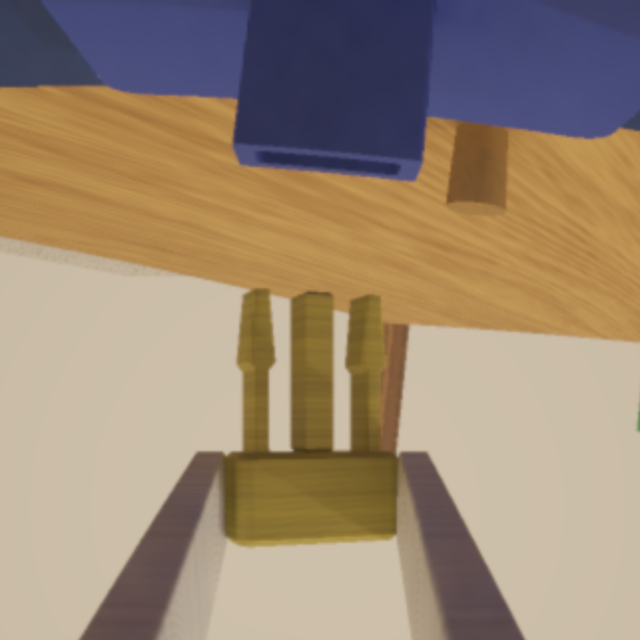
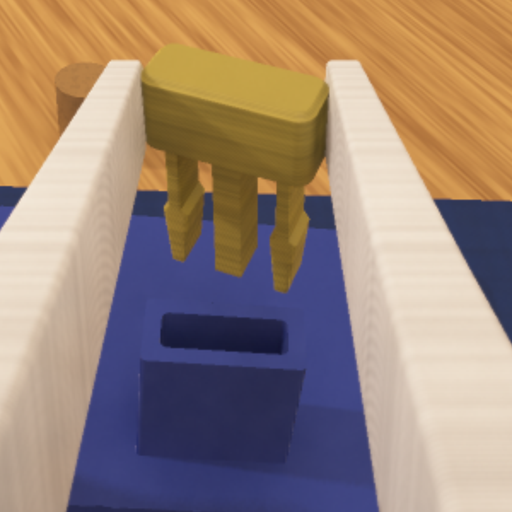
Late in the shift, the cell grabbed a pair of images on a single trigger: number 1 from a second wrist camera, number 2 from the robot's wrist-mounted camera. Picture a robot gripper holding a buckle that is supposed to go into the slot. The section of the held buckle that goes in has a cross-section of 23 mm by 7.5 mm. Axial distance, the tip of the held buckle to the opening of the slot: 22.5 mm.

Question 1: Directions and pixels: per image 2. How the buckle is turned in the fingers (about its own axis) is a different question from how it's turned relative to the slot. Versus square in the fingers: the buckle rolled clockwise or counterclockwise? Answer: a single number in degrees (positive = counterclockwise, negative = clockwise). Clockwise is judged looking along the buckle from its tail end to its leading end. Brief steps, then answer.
Across its leading end, its midline runs from (181, 243) to (294, 277)
Square in the fingers, that would run from (175, 260) to (298, 260)
So it's rolled about 22° clockwise
Answer: -22
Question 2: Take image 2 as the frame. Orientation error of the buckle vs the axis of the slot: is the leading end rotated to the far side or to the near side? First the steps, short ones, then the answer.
Leading end at (236, 260)
30 mm back along its center line: (234, 124)
If it were straight, that would be at (254, 120)
The difference has a component of 5.8 px to the near side
At about 4.09 px/mm, that's 5.8 / 4.09 = 1.4 mm
Its tail end leans asin(1.4 / 30) = 3° that way, so its leading end points to the far side
Answer: Far side
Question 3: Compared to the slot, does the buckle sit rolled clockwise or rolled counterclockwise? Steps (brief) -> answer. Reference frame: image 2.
Across its leading end, its midline runs from (181, 243) to (294, 277)
Matched to the slot, that would run from (175, 260) to (298, 260)
So it's rolled about 22° clockwise
Answer: Clockwise
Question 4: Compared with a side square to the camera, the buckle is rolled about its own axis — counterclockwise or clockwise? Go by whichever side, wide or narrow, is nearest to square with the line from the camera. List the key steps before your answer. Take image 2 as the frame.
Across its leading end, its midline runs from (181, 243) to (294, 277)
Square to the camera, that would run from (175, 261) to (297, 259)
So it's rolled about 23° clockwise
Answer: Clockwise
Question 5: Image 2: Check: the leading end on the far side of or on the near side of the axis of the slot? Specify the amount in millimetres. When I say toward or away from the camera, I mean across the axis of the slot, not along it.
3.0 mm to the near side
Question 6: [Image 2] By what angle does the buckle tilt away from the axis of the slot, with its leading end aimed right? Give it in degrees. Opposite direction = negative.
6
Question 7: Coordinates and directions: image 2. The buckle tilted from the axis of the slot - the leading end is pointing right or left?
Right
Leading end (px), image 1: (311, 294)
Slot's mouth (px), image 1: (327, 162)
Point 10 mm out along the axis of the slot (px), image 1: (321, 221)
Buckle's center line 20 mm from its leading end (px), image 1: (311, 420)
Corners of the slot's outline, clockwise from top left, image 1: (253, 150), (401, 164), (397, 175), (257, 162)
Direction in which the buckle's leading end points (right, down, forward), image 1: [0.00, -1.00, -0.08]
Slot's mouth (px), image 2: (224, 333)
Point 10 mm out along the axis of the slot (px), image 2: (229, 296)
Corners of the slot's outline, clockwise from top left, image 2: (162, 312), (287, 320), (288, 355), (159, 347)
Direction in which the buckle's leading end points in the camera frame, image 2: [0.00, 0.77, 0.64]
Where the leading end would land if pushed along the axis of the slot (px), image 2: (225, 346)
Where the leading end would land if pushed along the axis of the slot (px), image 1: (325, 157)
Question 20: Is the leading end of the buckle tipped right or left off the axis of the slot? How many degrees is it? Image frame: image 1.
6° left
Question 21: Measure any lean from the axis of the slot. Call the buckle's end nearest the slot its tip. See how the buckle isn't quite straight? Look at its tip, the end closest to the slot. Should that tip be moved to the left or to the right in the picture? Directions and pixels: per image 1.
Right
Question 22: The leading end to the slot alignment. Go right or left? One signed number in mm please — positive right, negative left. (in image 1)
0.3
